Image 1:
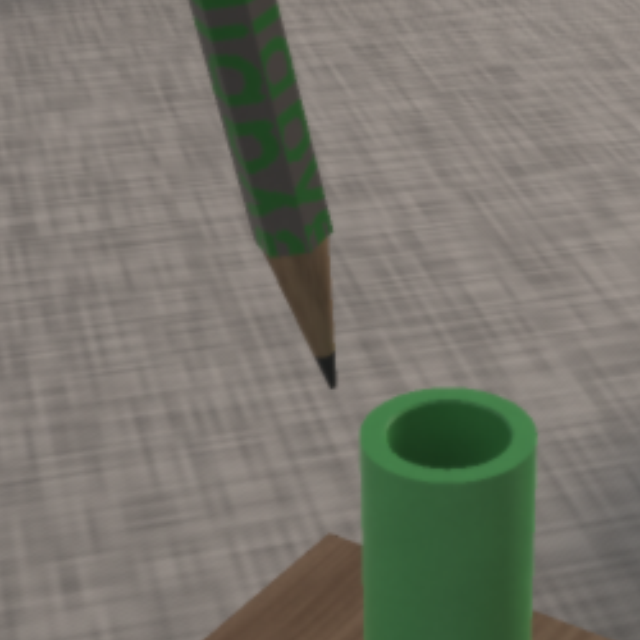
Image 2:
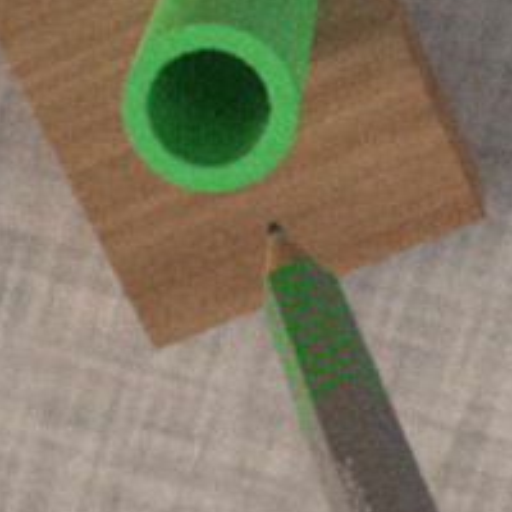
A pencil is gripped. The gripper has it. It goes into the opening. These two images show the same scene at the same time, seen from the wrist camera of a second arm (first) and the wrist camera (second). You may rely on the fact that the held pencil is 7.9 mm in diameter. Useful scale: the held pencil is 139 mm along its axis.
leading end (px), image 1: (332, 386)
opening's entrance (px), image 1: (448, 433)
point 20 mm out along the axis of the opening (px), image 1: (448, 254)
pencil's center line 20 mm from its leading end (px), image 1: (290, 223)
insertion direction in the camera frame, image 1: [-0.02, 0.89, 0.45]
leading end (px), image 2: (272, 224)
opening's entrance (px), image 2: (209, 108)
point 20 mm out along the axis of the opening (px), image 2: (190, 174)
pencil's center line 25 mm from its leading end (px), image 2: (309, 320)
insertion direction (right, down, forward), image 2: [0.03, -0.34, 0.94]
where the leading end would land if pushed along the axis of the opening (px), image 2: (273, 218)
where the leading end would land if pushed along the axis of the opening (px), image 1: (333, 400)
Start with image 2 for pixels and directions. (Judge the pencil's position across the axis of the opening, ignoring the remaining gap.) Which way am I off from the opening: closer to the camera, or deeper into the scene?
Deeper into the scene.
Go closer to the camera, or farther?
Closer.
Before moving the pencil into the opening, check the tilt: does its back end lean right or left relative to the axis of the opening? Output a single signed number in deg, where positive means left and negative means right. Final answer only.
-11
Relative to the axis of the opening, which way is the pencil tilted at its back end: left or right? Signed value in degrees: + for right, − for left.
11
